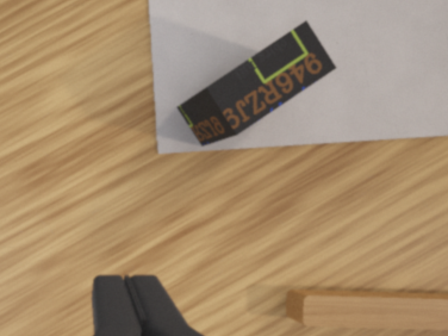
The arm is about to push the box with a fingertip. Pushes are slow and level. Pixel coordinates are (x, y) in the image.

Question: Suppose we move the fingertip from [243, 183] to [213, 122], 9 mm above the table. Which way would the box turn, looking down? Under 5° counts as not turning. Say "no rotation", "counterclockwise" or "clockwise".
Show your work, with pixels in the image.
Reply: In the image, it goes mostly up.
The center of mass is at [249, 89]. Projected to the push's height, it's at [236, 95].
The push's line passes left of the center of mass.
Pushing up, left of the center of mass, turns it clockwise.
Answer: clockwise
